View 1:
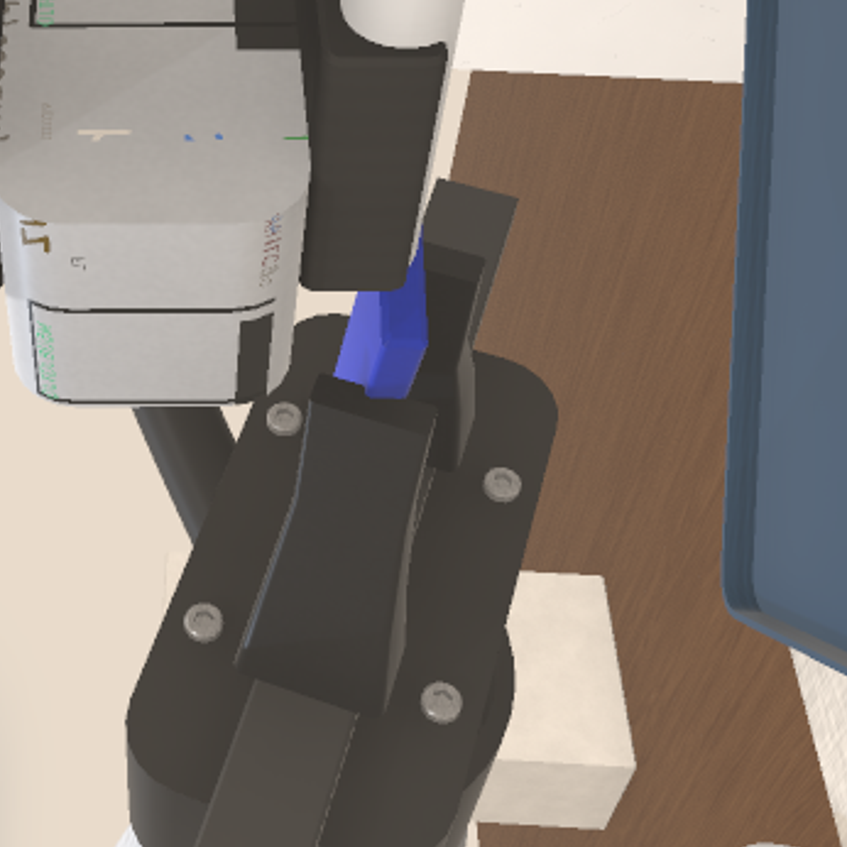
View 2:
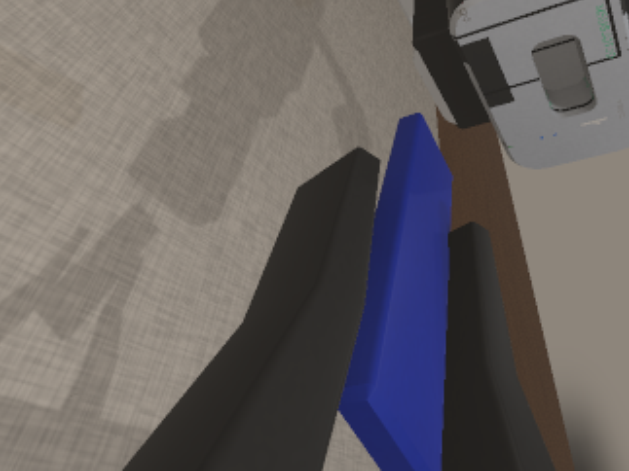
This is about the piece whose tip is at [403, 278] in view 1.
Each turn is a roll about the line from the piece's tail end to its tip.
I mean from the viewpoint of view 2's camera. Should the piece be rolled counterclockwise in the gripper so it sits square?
Yes
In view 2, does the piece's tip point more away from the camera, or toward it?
Away
